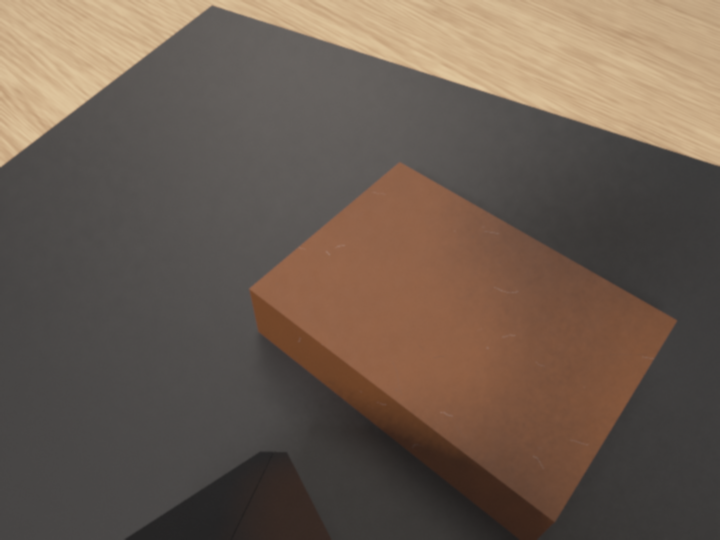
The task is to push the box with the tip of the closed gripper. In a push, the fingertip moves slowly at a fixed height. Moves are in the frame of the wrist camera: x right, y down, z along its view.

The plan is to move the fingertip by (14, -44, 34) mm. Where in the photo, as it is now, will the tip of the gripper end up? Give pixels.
(332, 308)

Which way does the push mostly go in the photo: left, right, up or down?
up

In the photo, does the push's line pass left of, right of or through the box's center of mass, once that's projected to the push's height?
Left of it

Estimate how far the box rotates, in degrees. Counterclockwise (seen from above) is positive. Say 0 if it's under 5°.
-16
